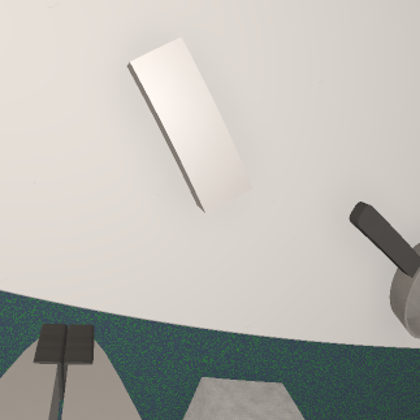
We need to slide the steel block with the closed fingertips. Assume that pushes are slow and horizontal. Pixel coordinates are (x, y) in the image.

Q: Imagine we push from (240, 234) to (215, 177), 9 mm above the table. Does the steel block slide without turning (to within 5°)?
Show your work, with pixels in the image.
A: In the image, it goes mostly up.
The center of mass is at (191, 125).
The push's line passes through the center of mass.
Pushing up, through the center of mass, slides it with almost no turn.
Answer: Yes
